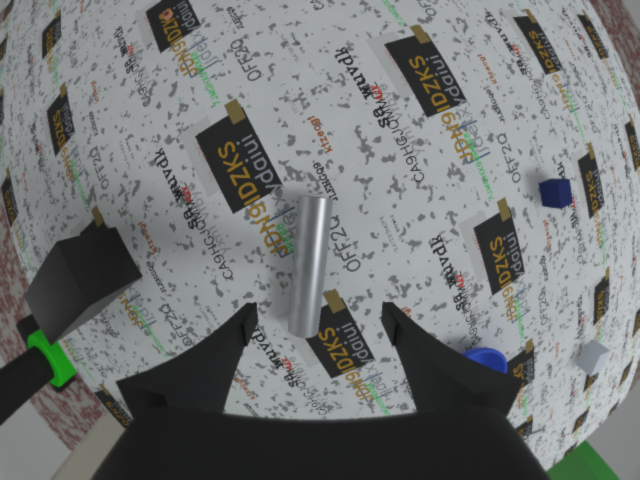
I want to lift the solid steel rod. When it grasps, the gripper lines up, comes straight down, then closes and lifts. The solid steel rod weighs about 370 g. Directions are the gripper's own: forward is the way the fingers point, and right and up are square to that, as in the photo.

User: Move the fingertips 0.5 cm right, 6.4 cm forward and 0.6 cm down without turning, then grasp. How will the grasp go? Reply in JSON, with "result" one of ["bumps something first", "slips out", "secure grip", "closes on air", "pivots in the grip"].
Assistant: {"result": "secure grip"}

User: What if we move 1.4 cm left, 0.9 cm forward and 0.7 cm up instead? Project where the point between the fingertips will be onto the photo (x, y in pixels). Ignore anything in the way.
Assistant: [294, 295]

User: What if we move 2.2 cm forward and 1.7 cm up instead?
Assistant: [319, 271]
